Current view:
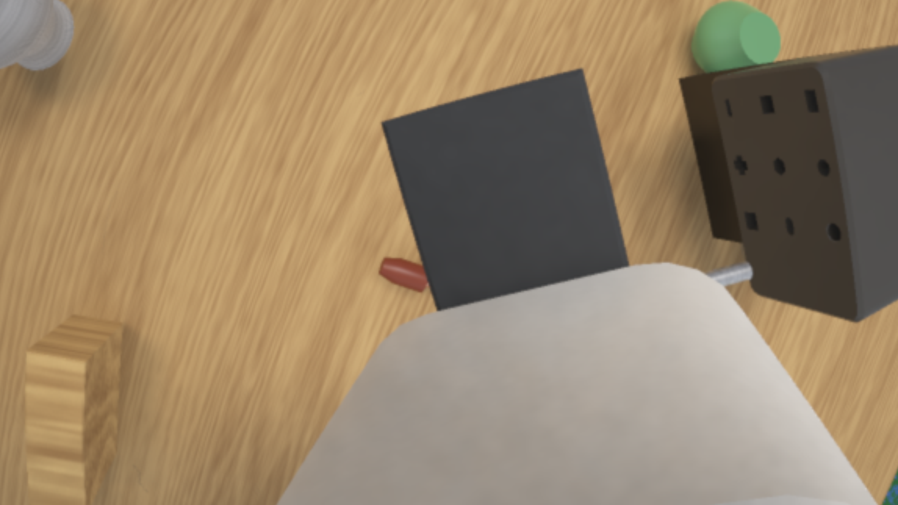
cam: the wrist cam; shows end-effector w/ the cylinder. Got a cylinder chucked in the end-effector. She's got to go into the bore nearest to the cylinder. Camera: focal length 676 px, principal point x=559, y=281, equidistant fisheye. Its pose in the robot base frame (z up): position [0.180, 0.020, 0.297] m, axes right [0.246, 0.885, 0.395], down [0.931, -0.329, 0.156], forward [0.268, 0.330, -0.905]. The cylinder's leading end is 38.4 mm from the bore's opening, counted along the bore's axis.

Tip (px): x=746, y=270
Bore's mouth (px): x=833, y=232
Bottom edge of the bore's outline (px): x=837, y=241
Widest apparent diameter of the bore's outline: 18 px
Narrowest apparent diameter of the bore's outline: 12 px
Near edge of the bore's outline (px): x=839, y=230
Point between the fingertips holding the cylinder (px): x=595, y=304
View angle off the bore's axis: 48 degrees
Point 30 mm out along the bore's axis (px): x=767, y=261
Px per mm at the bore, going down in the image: 3.1
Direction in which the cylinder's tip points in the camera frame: [0.93, -0.23, 0.29]
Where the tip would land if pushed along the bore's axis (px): x=833, y=232

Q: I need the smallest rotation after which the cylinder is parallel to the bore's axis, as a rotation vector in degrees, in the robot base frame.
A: [-4, 0, 5]

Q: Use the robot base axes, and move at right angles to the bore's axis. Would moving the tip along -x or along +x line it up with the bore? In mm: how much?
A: 0.0 mm

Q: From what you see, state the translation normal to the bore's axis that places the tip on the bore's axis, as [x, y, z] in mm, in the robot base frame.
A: [0.0, 0.0, 0.0]

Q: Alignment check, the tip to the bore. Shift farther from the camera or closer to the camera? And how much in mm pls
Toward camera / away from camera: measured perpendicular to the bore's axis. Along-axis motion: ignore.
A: 0.0 mm

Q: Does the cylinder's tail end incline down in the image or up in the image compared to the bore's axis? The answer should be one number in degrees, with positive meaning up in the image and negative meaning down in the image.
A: 6

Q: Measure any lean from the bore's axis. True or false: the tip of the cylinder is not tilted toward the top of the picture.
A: True
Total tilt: 6 degrees
